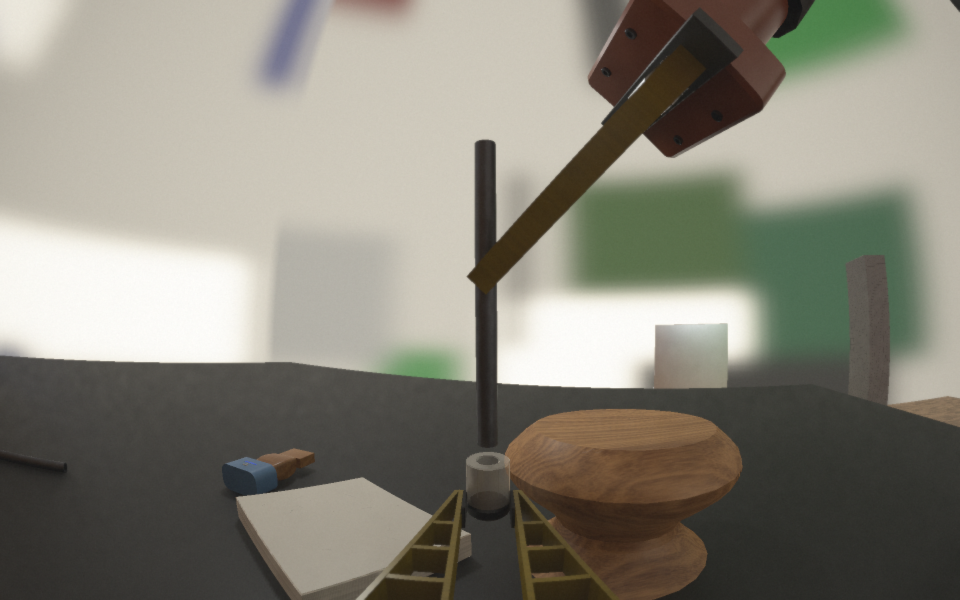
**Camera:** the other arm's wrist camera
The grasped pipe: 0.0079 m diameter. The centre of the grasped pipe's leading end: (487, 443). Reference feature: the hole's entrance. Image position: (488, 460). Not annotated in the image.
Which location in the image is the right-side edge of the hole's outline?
(498, 460)

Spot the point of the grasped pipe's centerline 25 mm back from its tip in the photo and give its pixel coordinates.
(486, 381)

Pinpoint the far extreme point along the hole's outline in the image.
(487, 455)

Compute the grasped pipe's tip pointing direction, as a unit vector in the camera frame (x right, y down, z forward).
[0.01, 1.00, 0.03]

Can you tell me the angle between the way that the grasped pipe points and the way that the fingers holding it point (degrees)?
43

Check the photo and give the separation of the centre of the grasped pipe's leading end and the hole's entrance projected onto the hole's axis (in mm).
5.9

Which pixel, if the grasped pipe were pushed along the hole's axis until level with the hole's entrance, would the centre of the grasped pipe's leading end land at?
(487, 457)

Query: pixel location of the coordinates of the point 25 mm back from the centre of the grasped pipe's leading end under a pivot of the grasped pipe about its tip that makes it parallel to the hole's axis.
(487, 381)

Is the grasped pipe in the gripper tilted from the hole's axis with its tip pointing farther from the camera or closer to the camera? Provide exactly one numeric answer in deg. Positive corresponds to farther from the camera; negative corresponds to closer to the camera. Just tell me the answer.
1

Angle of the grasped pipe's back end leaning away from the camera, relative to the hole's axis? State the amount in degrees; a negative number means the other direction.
-1

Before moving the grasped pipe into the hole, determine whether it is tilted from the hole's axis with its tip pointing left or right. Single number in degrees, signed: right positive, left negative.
0

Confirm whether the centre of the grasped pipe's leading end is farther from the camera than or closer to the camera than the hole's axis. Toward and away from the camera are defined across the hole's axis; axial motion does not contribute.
farther
